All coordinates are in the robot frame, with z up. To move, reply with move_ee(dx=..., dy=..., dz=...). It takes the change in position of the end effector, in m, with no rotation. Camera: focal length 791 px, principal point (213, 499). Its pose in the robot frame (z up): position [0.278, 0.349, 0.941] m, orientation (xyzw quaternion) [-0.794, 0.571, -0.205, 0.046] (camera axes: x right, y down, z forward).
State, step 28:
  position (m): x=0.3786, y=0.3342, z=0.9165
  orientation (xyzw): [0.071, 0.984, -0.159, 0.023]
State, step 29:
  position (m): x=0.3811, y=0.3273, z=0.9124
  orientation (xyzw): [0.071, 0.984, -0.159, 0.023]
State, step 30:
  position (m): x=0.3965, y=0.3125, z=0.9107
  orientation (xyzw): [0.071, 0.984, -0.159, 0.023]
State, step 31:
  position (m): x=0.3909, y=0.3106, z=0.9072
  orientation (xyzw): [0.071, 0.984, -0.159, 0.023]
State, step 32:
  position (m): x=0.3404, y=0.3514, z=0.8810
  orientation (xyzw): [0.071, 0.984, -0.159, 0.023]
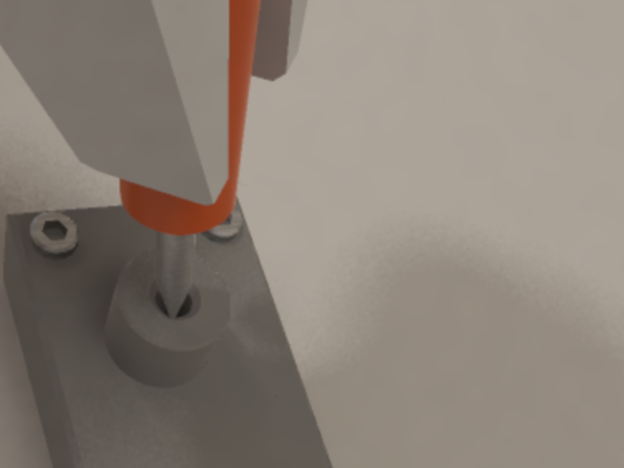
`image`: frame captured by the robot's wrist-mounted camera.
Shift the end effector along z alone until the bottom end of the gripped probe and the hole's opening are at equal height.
move_ee(dx=0.0000, dy=0.0000, dz=-0.0002)
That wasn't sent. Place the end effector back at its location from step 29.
move_ee(dx=0.0407, dy=-0.0241, dz=0.0314)
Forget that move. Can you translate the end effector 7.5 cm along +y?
move_ee(dx=0.0000, dy=0.0750, dz=0.0000)
